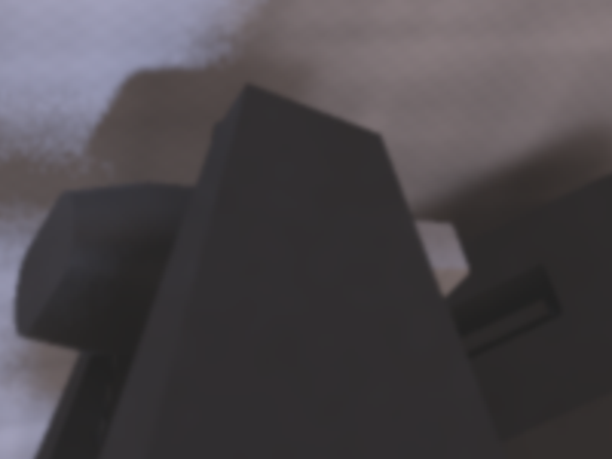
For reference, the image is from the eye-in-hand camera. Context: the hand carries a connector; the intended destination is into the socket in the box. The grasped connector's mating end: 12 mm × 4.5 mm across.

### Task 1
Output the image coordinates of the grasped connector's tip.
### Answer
(426, 285)
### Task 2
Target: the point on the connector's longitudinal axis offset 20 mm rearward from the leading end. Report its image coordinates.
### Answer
(223, 274)
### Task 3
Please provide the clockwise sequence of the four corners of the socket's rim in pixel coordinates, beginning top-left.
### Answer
(431, 316), (542, 263), (564, 314), (448, 369)
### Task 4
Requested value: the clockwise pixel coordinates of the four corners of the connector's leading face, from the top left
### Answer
(453, 222), (471, 271), (399, 347), (385, 297)
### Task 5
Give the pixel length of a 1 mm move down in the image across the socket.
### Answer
11.1
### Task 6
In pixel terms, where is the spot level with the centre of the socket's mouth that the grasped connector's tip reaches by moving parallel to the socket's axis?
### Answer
(480, 330)
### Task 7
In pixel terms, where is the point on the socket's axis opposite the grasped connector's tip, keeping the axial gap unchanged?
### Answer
(442, 269)
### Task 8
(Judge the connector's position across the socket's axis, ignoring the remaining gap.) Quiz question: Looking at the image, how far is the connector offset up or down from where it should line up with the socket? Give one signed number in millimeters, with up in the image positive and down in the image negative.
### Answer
-1.1 mm
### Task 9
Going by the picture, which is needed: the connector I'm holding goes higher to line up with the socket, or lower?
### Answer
higher
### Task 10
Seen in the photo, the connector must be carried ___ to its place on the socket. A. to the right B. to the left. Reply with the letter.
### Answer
A
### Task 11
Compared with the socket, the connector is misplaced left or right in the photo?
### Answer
Left
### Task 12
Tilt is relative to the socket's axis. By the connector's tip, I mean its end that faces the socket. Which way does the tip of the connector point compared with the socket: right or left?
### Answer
Right
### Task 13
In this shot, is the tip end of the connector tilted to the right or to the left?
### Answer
It's tilted to the right.
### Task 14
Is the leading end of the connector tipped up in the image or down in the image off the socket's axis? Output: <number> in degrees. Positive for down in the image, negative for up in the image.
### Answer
-7
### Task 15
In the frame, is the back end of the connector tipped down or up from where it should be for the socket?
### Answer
down
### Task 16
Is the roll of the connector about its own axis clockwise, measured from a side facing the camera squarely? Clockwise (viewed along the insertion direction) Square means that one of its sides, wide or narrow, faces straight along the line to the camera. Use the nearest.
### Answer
No
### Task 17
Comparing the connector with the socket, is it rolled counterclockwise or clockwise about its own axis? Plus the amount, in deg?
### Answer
1° counterclockwise
